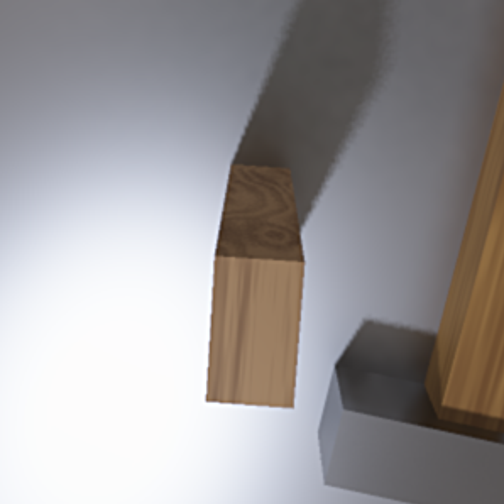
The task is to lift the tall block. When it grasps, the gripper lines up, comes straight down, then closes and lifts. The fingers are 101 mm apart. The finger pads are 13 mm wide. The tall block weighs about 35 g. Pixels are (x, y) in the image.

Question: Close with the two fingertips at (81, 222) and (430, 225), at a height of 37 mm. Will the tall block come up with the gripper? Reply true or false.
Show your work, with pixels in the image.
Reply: Way in: clear.
The fingers overlap it by 44 mm from their tips.
Width at the pads: 20 mm
Once gripped, the pads press on it head-on.
Weight: about 35 g
Center of mass: (255, 262), 10 mm horizontally from the middle of where it's gripped
The pads can hold that.
Answer: true
